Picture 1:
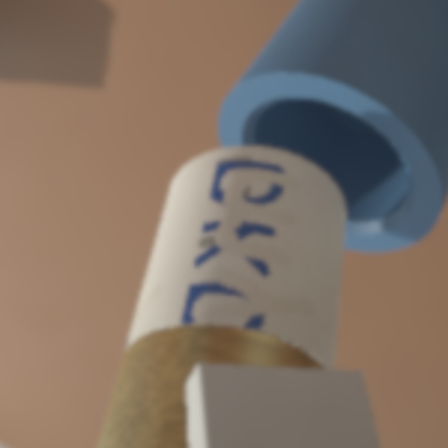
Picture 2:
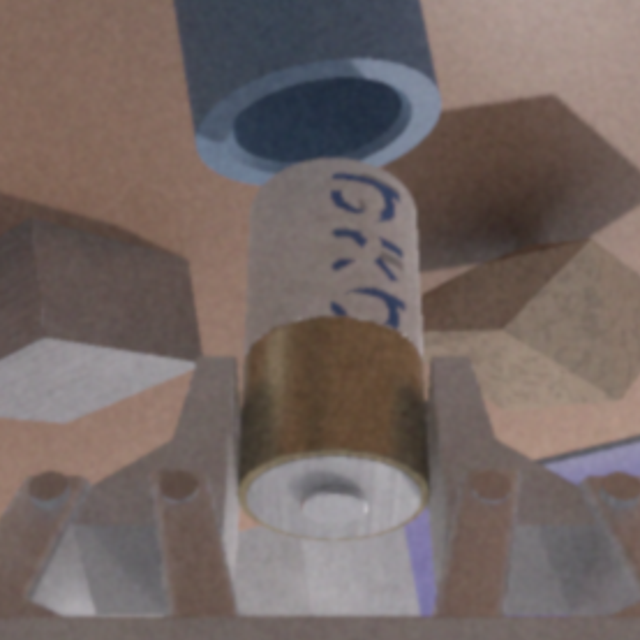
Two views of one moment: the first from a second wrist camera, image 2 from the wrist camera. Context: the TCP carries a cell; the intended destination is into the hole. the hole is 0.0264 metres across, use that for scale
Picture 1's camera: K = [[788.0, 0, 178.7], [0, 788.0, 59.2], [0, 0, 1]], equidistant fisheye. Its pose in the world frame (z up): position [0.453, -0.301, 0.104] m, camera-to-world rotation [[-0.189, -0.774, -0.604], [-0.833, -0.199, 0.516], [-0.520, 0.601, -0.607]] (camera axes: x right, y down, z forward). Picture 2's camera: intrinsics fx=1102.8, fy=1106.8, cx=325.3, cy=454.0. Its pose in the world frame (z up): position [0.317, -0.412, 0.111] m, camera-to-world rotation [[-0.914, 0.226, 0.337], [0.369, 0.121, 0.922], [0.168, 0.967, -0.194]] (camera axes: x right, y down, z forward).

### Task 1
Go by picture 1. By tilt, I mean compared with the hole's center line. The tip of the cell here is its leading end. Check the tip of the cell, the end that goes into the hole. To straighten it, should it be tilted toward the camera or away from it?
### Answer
Toward the camera
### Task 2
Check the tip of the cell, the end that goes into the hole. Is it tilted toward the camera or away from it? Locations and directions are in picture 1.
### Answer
Away from it
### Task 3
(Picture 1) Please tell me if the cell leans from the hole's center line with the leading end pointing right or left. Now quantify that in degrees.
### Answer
18 deg left
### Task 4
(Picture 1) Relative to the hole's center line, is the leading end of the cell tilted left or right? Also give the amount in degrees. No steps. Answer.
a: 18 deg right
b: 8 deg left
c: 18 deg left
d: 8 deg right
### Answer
c
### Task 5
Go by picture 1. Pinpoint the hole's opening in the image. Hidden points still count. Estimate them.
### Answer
(325, 170)
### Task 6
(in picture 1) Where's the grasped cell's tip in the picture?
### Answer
(257, 207)
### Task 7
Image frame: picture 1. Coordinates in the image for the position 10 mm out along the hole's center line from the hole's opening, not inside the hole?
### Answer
(297, 216)
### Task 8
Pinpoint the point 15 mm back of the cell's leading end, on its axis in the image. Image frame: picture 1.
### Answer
(243, 290)
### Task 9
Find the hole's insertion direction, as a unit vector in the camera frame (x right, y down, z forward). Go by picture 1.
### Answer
[0.52, -0.60, 0.61]
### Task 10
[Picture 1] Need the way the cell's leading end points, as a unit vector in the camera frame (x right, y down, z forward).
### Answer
[0.19, -0.61, 0.77]
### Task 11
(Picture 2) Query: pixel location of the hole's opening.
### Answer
(319, 129)
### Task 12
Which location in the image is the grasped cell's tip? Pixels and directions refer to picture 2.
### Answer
(332, 217)
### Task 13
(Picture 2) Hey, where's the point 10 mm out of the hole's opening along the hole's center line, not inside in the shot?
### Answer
(329, 189)
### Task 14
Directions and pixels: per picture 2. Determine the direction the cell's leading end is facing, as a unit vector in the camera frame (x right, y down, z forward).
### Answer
[0.00, -0.86, 0.50]
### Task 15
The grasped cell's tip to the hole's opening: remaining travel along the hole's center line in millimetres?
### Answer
12 mm
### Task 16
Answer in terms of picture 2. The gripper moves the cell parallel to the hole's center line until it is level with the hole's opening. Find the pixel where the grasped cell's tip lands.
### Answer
(319, 146)
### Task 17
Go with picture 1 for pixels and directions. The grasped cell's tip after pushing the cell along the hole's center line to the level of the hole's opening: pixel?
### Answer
(293, 152)
